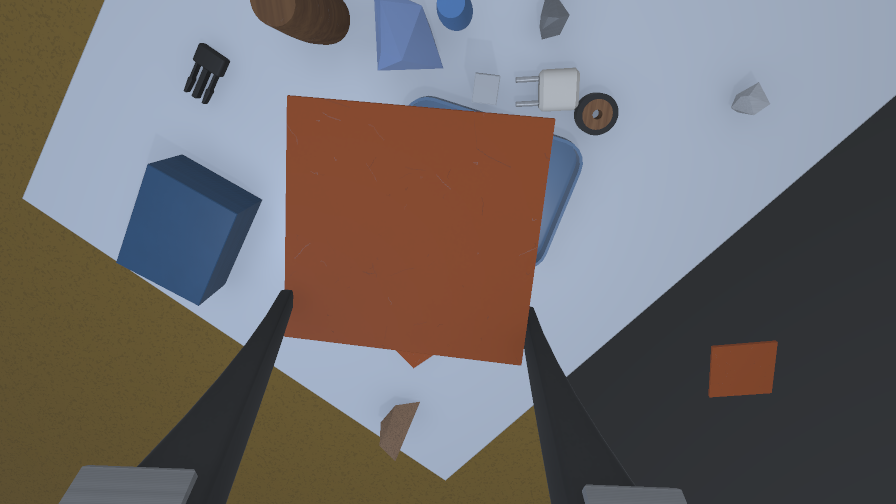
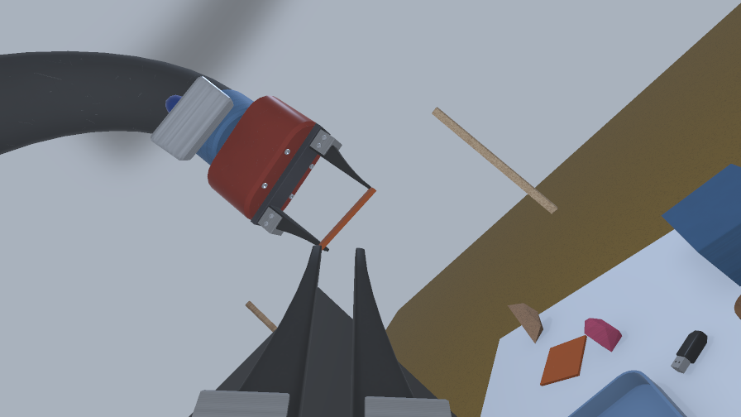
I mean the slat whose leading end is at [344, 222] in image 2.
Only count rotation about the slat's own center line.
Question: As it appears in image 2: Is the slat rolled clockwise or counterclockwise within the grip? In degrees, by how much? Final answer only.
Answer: 8° clockwise
